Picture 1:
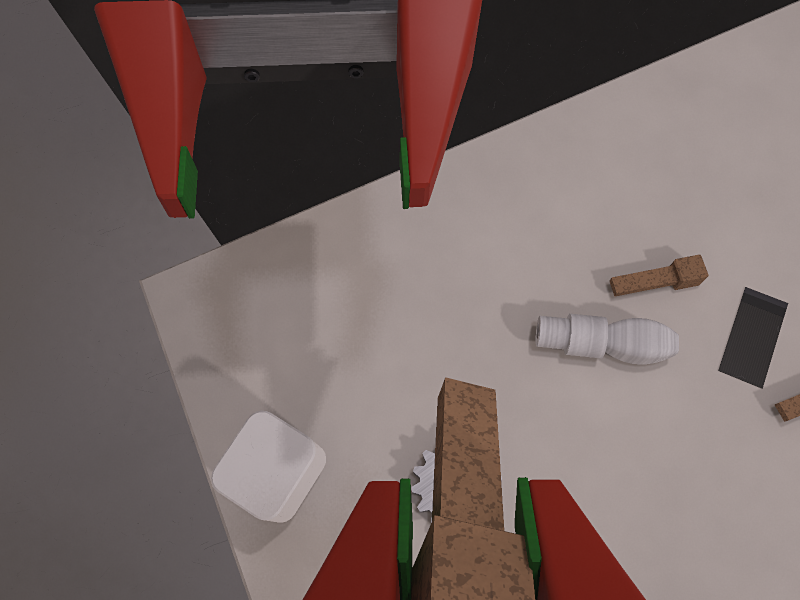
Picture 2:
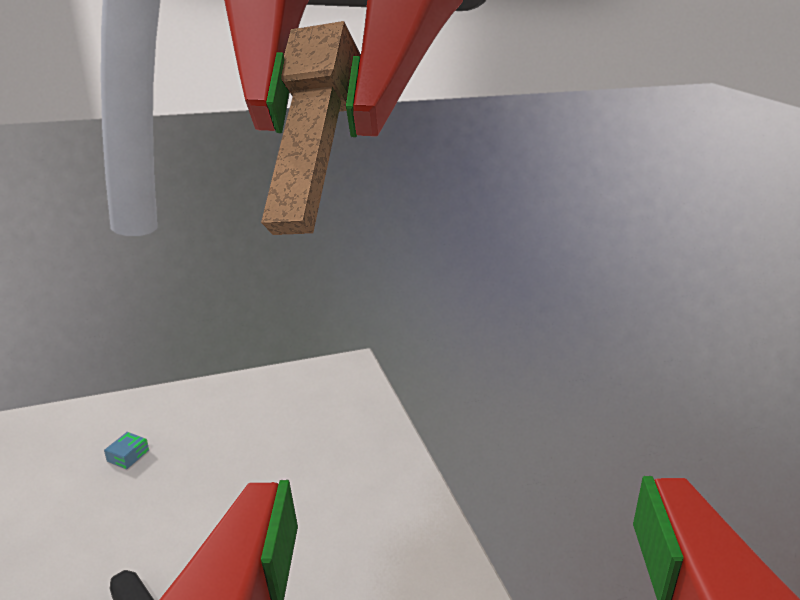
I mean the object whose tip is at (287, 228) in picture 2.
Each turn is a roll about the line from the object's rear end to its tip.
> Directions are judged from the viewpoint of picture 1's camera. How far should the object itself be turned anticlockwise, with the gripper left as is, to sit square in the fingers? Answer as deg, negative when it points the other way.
17

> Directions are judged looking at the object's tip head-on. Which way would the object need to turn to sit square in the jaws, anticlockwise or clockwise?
Clockwise

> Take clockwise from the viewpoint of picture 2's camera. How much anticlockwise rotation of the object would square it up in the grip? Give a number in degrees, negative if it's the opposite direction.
-17

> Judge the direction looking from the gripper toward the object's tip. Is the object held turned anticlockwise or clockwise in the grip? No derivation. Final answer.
Clockwise
